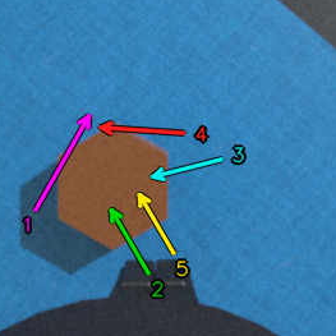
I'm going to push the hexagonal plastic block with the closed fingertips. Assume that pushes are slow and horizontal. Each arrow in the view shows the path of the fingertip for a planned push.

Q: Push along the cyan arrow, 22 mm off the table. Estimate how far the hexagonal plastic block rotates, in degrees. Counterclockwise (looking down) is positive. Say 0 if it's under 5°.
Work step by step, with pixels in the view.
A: The push goes from (221, 159) to (152, 176).
In the view, it goes mostly left.
The center of mass is at (115, 183).
The push's line passes through the center of mass.
Pushing left, through the center of mass, slides it with almost no turn.
Answer: 0
